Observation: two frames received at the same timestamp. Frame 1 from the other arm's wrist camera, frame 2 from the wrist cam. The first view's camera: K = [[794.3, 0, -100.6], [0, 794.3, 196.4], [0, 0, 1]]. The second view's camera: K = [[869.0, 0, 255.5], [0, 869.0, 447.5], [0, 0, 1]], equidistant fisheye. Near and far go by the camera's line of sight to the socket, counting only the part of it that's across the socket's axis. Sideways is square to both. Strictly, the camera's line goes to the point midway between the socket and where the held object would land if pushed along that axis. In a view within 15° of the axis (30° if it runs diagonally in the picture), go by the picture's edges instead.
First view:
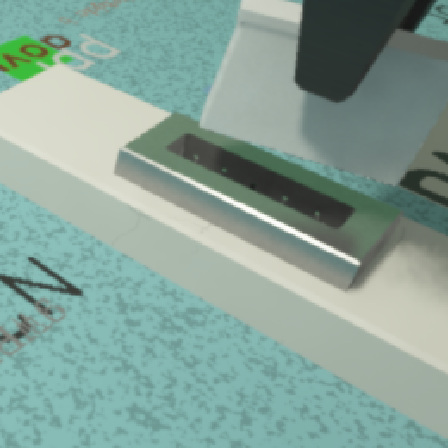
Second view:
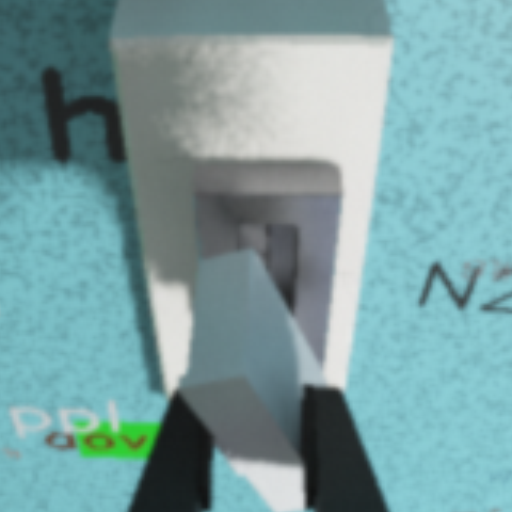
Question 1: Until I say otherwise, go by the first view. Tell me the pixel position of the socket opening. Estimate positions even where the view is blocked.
(256, 177)

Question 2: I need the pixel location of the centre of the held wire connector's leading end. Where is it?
(295, 145)

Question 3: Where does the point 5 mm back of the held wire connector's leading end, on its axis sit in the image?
(307, 121)

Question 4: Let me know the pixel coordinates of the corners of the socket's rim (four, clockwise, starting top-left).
(163, 148), (187, 131), (357, 209), (337, 230)

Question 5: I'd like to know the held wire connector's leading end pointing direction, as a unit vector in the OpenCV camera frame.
[-0.11, 0.79, 0.60]

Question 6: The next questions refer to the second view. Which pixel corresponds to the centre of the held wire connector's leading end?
(268, 325)

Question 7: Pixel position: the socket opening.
(267, 296)

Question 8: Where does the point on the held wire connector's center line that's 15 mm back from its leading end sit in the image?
(264, 407)

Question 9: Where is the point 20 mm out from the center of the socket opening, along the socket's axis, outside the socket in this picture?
(268, 401)

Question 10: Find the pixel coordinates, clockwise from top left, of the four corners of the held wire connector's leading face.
(196, 260), (253, 245), (328, 381), (280, 391)

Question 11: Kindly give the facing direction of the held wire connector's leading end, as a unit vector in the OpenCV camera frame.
[0.04, -0.85, 0.53]

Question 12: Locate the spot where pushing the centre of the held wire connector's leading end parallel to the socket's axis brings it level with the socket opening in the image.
(267, 279)

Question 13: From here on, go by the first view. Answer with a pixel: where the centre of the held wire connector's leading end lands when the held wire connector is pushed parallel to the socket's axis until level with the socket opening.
(278, 187)

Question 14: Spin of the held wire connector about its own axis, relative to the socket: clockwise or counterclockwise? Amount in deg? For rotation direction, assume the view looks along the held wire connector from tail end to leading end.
22° counterclockwise

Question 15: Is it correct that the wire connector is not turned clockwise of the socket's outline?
Yes

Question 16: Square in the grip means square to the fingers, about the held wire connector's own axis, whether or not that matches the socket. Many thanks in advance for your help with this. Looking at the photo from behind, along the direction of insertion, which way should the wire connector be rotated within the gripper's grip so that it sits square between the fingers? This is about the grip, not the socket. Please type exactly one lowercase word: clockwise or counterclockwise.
clockwise

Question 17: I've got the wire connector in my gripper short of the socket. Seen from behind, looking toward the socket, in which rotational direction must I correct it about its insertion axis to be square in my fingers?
Clockwise

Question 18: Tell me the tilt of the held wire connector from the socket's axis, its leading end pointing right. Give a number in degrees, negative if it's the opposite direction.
-4

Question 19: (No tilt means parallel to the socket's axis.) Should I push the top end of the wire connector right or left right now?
Left

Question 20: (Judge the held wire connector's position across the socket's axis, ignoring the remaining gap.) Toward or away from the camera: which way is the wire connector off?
Toward the camera
